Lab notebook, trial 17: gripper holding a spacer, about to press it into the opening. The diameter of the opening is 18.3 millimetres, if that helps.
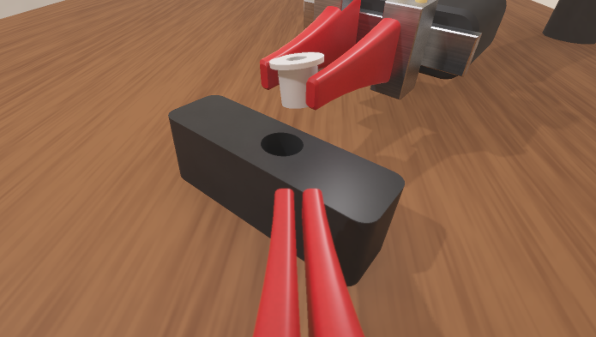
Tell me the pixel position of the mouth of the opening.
(282, 143)
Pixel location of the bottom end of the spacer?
(300, 102)
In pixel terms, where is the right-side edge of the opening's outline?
(303, 145)
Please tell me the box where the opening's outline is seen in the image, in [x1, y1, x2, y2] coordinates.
[260, 132, 303, 156]
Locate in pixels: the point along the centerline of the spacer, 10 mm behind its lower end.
(298, 78)
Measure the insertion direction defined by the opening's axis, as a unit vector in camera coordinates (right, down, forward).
[-0.04, 0.78, 0.62]
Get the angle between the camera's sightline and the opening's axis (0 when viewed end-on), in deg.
56.4
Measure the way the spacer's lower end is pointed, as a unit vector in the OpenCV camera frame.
[0.13, 0.86, 0.49]
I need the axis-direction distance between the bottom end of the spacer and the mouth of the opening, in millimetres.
13.8
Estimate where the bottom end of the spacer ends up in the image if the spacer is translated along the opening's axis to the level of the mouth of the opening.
(298, 129)
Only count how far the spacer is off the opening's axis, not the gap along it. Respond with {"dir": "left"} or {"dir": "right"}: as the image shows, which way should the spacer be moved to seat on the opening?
{"dir": "left"}
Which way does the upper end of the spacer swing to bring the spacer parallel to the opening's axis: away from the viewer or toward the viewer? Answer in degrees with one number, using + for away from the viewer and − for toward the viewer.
-8.4
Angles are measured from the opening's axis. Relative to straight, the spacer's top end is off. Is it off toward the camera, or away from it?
away
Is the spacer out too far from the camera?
Yes
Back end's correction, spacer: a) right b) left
a
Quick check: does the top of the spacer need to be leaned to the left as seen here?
No.
